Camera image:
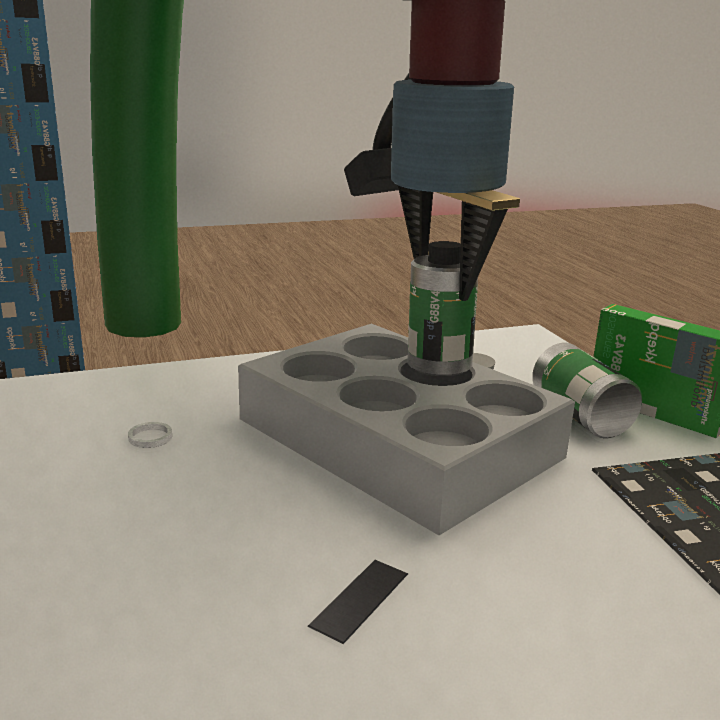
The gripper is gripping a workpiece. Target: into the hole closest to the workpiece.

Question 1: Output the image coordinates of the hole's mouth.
(436, 369)
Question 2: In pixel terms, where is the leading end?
(439, 365)
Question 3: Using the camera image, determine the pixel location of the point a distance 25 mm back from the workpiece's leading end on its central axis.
(441, 333)
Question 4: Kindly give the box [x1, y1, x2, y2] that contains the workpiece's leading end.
[410, 355, 469, 376]
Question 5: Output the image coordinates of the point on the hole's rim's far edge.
(437, 356)
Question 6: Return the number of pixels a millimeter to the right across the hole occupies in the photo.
1.4
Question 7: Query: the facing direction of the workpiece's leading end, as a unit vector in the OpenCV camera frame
[-0.01, 0.94, 0.35]
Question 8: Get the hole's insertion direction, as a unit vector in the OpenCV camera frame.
[-0.03, 0.92, 0.39]
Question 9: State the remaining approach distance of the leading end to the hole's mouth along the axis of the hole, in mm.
1 mm
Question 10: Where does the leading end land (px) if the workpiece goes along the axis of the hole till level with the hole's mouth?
(439, 366)
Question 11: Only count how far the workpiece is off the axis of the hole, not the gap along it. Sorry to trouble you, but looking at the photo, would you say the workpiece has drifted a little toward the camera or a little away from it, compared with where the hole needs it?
away
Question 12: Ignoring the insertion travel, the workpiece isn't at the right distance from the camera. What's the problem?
It's too far from the camera.
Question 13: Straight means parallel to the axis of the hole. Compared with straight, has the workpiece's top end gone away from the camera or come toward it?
Away
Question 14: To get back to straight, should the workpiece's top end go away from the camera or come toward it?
Toward
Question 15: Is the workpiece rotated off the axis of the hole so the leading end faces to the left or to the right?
right
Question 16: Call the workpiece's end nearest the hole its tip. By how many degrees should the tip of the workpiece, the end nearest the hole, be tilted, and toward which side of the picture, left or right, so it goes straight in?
2° to the left
